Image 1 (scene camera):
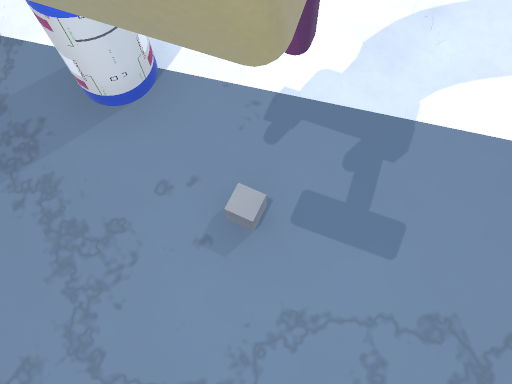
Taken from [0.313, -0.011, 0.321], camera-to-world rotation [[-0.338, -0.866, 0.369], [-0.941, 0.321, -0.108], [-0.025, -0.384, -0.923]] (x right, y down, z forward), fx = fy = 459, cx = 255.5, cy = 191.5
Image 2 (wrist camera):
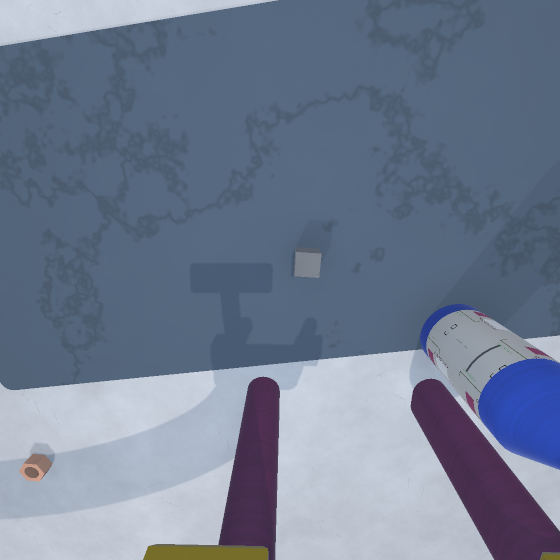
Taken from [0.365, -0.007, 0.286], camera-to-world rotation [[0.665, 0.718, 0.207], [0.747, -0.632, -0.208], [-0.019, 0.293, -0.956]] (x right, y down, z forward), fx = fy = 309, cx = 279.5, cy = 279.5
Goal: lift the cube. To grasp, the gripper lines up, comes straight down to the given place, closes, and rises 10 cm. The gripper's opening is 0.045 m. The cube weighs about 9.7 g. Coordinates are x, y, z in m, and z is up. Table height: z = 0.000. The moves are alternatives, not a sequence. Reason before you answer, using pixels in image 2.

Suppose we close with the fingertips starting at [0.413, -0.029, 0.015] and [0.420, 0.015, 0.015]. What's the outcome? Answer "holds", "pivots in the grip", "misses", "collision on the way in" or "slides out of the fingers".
Open fingertips: [302, 245] and [347, 217]
Their height above the table: 0.015 m
Way in: a finger hits the cube at [296, 256].
Answer: collision on the way in

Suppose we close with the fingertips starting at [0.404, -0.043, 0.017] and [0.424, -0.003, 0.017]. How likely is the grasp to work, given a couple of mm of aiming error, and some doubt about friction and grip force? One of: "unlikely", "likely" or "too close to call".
Open fingertips: [284, 248] and [334, 235]
Their height above the table: 0.017 m
Way in: clear.
The fingers overlap it by 0.006 m from their tips.
They only catch its edge, so the first finger pushes it aside.
Answer: unlikely
